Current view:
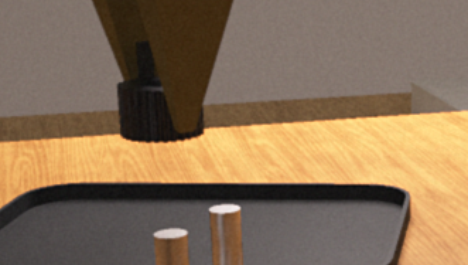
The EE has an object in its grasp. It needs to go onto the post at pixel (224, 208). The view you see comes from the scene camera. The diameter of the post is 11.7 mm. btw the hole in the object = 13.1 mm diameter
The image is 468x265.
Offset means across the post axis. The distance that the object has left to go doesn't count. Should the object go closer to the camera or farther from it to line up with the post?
Farther

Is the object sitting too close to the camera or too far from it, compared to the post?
Too close

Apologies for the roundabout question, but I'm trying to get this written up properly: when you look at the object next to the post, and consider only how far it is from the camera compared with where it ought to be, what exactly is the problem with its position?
It's too close to the camera

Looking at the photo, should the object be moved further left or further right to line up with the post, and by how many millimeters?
Further right, 20.7 mm
